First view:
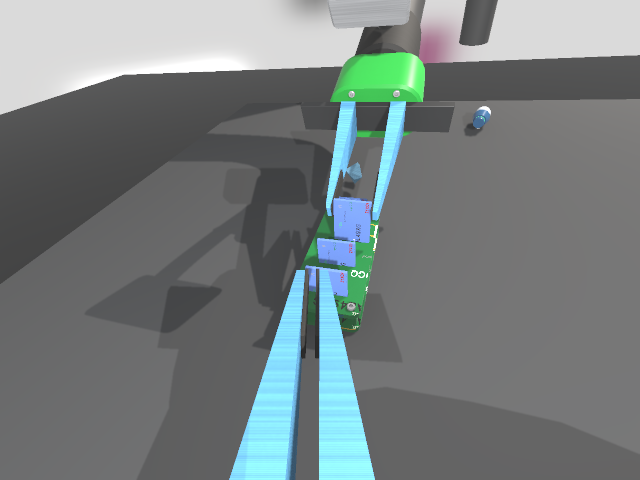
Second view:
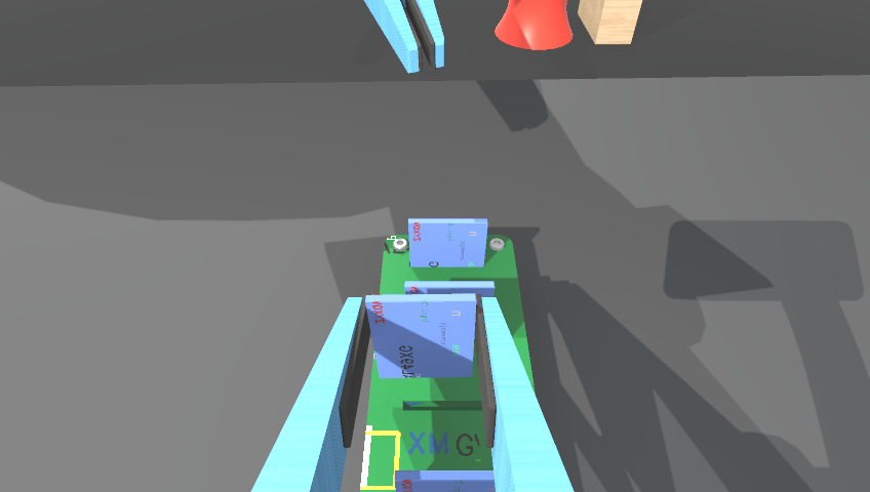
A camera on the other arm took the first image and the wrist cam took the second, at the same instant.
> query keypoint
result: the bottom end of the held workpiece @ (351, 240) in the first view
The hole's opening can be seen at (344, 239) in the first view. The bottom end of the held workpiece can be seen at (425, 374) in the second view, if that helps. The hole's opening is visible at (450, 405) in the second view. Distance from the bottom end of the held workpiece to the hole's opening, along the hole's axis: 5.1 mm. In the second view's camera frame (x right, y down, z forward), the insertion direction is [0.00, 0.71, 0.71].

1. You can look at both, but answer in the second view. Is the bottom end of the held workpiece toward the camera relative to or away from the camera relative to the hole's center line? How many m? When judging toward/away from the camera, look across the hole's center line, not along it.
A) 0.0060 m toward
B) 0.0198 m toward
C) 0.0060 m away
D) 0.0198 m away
C
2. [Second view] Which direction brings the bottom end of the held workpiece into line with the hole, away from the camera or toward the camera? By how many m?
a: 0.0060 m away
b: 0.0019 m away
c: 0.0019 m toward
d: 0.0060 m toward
d
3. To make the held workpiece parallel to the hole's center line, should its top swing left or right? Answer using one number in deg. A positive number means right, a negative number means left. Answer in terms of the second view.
1
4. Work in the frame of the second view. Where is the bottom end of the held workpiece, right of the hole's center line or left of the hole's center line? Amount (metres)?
0.0064 m left
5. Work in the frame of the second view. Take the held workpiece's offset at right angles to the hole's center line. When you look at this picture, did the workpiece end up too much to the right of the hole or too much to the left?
left
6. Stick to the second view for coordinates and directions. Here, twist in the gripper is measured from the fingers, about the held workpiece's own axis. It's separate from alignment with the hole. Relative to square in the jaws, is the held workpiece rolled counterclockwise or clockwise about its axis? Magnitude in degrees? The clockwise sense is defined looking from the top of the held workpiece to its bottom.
0°
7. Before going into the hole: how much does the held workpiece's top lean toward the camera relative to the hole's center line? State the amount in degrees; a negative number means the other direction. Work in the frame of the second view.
0
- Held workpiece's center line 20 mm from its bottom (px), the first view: (352, 216)
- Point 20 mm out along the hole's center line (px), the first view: (343, 216)
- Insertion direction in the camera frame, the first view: [0.08, 0.77, 0.63]
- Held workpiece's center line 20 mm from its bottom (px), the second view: (422, 329)
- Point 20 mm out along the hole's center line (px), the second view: (451, 363)
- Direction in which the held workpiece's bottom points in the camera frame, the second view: [0.02, 0.70, 0.71]
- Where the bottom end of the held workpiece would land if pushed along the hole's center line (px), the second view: (425, 384)
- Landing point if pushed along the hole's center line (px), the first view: (351, 245)
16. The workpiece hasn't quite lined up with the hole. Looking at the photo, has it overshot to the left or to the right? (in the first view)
It has overshot to the right.
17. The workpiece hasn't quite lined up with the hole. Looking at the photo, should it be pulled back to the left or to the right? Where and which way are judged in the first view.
It should be pulled back to the left.
